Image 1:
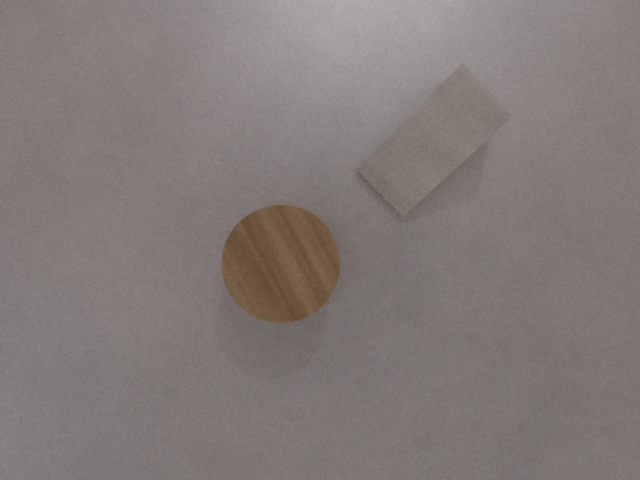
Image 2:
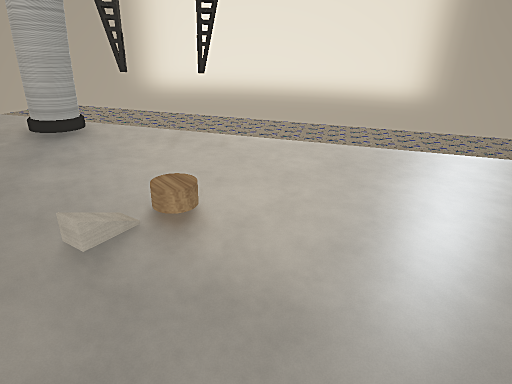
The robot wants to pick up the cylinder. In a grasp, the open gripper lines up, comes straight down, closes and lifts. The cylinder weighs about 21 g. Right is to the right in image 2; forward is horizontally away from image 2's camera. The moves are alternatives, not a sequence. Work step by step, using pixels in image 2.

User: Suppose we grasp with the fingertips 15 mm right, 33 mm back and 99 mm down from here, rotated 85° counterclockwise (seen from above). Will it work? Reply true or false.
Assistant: Open fingertips: [181, 173] and [176, 198]
Their height above the table: 19 mm
Way in: clear.
The fingers overlap it by 5 mm from their tips.
Width at the pads: 43 mm
Once gripped, the pads press on it about 5° from head-on.
Weight: about 21 g
Center of mass: [174, 192], 4 mm horizontally from the middle of where it's gripped
The pads can hold that.
Answer: true

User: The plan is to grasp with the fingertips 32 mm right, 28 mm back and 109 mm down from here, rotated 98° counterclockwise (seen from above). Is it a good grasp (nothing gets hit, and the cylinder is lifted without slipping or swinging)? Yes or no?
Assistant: Open fingertips: [191, 182] and [205, 207]
Their height above the table: 8 mm
Way in: clear.
The fingers overlap it by 15 mm from their tips.
They only catch its edge, so the first finger pushes it aside.
Answer: No

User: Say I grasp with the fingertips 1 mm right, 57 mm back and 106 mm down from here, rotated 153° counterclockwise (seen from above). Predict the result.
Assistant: Open fingertips: [125, 197] and [190, 206]
Their height above the table: 12 mm
Way in: clear.
The fingers overlap it by 12 mm from their tips.
They only catch its edge, so the first finger pushes it aside.
Answer: A finger catches its edge, and pushes it aside.

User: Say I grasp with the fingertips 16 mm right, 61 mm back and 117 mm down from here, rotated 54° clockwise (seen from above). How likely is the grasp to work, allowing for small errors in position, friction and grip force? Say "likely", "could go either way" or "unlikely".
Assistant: Open fingertips: [153, 204] and [197, 226]
Their height above the table: 1 mm
Way in: a finger hits the cylinder at [149, 182].
Answer: unlikely
